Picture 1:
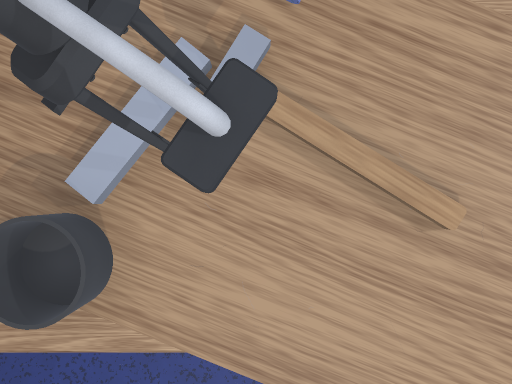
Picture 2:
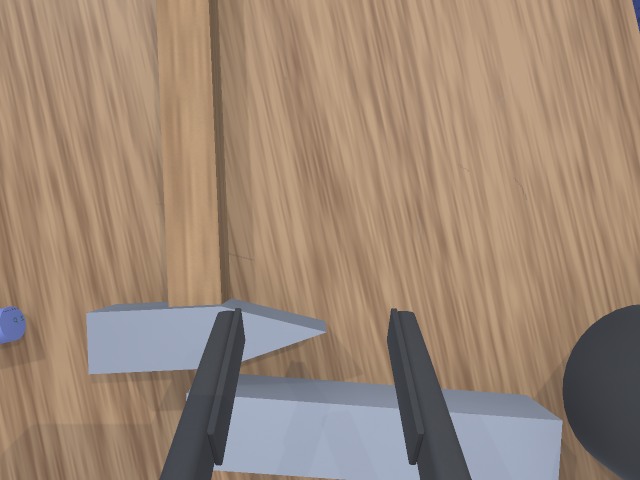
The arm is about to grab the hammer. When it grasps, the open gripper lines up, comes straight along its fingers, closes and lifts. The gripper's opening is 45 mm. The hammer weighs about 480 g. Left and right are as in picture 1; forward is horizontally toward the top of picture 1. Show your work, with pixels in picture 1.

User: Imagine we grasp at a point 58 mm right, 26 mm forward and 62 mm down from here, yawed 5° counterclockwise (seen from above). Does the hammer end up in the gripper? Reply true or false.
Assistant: Open fingertips: (264, 130) and (290, 86)
Their height above the table: 14 mm
Way in: clear.
The fingers overlap it by 12 mm from their tips.
Width at the pads: 23 mm
Once gripped, the pads press on it head-on.
Weight: about 480 g
Center of mass: (248, 85)
The pads can hold that.
Answer: true
